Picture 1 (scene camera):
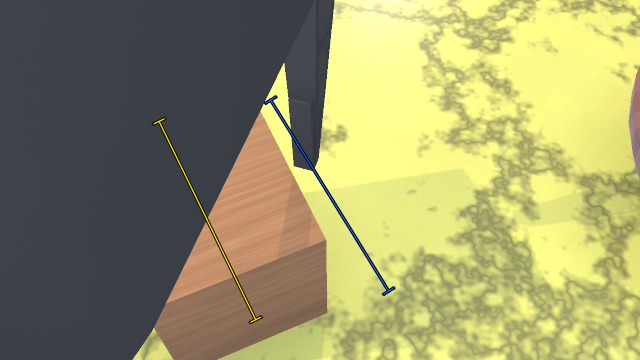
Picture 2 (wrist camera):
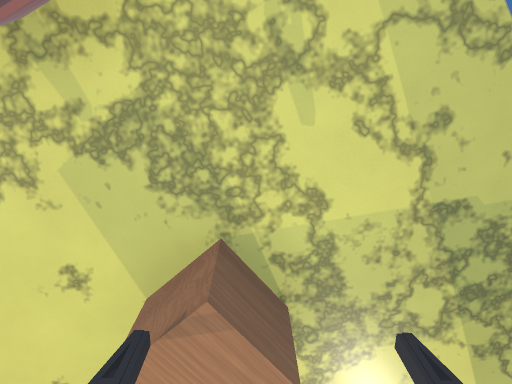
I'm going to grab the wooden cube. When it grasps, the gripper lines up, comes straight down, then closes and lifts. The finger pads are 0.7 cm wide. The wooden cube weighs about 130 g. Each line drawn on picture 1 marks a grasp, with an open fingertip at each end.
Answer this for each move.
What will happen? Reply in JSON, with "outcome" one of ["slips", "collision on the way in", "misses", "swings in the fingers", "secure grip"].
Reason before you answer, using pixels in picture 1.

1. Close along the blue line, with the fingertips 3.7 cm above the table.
Open fingertips: (270, 100) and (388, 291)
Way in: clear.
Between the pads: nothing. They close 0.9 cm to the side of it.
Answer: {"outcome": "misses"}
